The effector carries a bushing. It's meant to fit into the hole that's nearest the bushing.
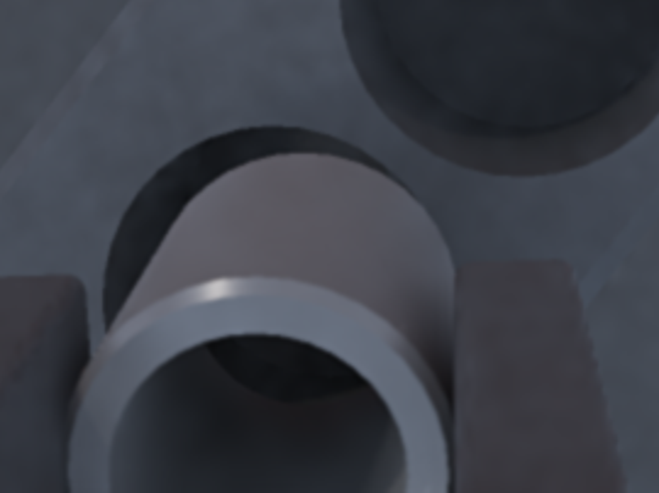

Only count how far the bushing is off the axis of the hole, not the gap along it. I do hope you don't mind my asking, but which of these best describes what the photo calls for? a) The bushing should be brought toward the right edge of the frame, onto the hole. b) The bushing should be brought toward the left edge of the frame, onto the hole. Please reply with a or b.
b

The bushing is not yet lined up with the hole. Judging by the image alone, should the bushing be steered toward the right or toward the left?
Toward the left

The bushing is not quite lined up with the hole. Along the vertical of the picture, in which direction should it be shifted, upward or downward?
Downward

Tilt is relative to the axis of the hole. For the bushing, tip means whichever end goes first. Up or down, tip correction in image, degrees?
Down 7°

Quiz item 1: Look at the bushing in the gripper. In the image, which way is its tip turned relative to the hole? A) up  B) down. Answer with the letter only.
A

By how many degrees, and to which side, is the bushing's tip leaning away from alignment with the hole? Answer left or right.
5 degrees, left

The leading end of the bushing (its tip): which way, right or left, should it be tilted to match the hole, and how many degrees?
Right, 5°

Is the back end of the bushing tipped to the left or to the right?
right
